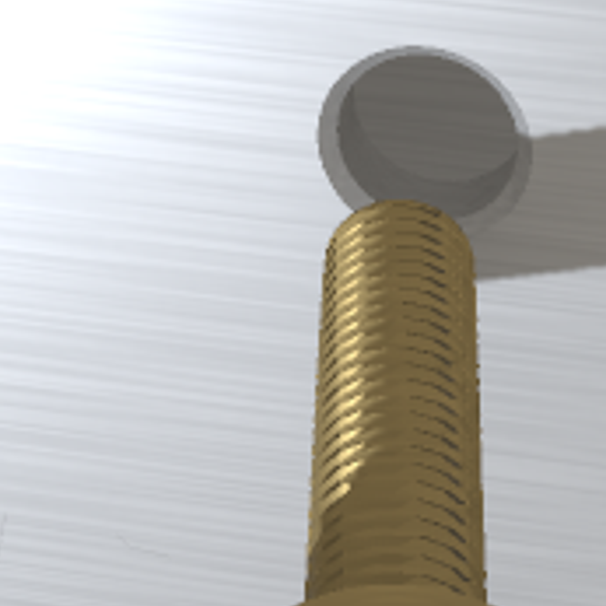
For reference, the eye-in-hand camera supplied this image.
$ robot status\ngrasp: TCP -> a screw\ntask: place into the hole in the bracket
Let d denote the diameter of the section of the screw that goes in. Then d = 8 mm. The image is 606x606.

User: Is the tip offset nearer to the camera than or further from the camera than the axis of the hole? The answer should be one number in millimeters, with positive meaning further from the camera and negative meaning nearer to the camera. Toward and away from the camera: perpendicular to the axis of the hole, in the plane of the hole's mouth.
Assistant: 4.7

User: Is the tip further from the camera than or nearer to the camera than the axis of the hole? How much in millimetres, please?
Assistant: further, 4.7 mm

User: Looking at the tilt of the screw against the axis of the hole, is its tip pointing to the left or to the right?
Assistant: left

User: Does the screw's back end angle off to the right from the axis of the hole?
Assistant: yes

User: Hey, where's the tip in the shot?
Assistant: (398, 262)

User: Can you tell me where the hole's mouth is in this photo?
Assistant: (424, 147)

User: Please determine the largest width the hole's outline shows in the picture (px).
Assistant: 186 px

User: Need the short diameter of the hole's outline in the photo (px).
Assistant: 162 px

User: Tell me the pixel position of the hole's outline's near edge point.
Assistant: (453, 69)

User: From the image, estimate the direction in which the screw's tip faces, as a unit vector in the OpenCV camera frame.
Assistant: [0.01, -0.66, 0.75]

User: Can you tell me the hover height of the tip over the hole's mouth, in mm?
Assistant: 3.6 mm

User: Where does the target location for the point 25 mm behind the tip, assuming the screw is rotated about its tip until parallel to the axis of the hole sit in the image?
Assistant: (288, 555)

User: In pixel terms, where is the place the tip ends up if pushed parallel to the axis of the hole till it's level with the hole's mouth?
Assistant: (412, 226)

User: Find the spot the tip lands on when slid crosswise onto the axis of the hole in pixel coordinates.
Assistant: (410, 182)
